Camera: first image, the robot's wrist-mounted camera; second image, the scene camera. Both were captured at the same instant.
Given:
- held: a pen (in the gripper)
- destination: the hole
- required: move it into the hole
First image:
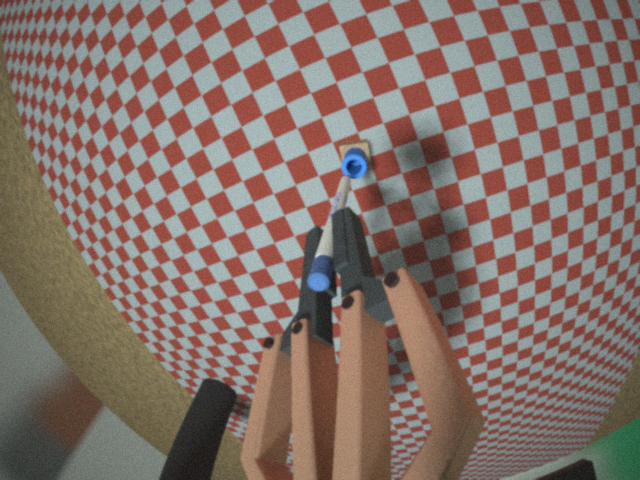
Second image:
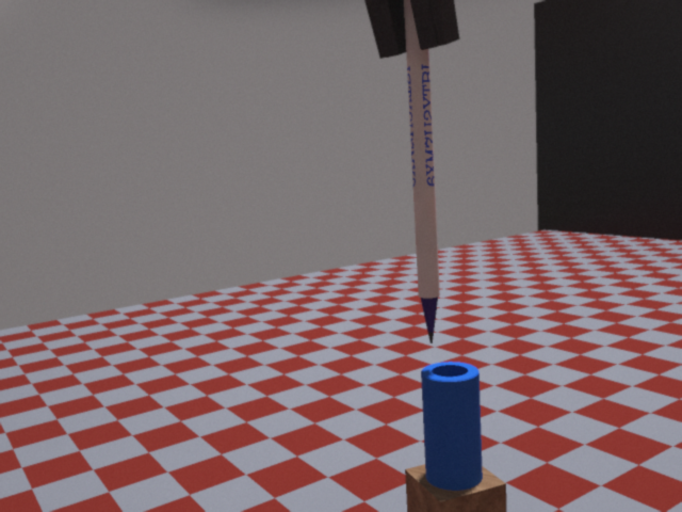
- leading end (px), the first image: (347, 175)
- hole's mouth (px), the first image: (353, 167)
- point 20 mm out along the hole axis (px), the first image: (352, 173)
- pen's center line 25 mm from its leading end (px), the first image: (344, 184)
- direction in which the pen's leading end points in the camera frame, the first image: [0.15, -0.45, 0.88]
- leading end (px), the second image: (431, 343)
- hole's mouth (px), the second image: (449, 370)
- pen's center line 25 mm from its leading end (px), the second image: (428, 272)
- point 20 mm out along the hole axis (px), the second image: (447, 314)
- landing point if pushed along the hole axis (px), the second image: (432, 368)
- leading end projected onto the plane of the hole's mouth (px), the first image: (348, 172)

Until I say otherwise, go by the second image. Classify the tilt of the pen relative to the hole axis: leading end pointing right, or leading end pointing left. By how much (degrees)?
0°

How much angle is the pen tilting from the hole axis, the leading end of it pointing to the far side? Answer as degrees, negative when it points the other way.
0

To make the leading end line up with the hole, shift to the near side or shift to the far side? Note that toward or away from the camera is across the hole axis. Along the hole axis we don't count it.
near side

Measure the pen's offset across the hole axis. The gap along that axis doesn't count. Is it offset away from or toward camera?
Away

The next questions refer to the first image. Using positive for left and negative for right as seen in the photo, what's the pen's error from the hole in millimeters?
+4.5 mm

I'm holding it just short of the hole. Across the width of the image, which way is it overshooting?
To the left.
